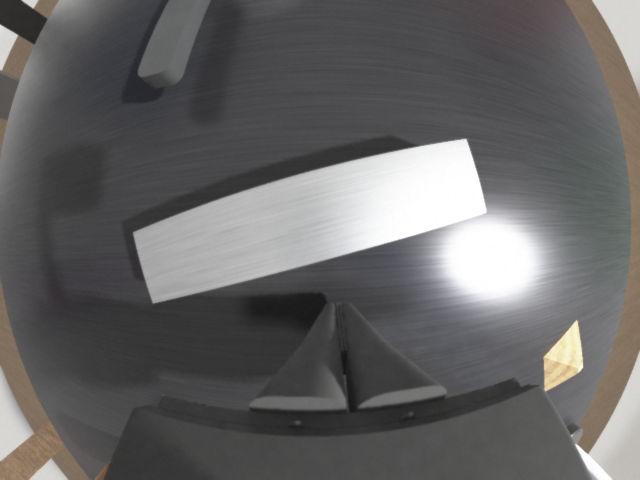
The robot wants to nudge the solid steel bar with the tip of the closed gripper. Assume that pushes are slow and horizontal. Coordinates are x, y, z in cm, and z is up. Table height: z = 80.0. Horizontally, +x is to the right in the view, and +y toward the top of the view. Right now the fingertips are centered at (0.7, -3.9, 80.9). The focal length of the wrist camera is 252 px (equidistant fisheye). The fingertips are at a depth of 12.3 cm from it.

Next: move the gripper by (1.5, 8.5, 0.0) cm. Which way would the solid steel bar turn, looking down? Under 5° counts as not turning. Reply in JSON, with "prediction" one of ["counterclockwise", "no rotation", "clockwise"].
{"prediction": "counterclockwise"}

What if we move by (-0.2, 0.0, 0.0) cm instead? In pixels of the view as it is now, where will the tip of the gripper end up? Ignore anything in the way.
(333, 315)
